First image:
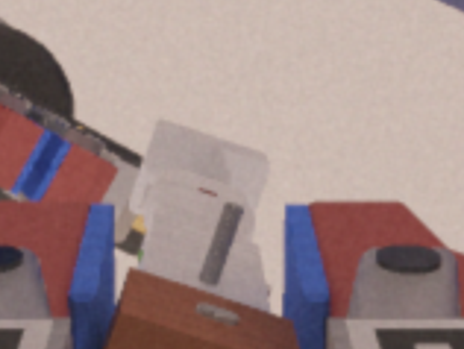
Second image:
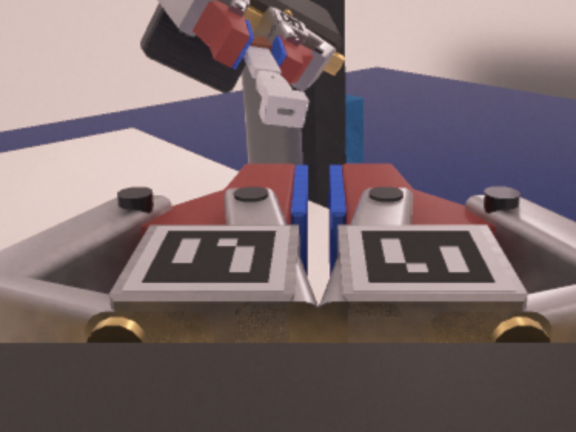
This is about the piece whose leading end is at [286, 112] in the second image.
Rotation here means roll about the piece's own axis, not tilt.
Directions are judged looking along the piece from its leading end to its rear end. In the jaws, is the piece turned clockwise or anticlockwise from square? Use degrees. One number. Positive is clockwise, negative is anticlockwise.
-19
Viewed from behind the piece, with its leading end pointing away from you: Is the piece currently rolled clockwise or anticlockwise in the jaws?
clockwise
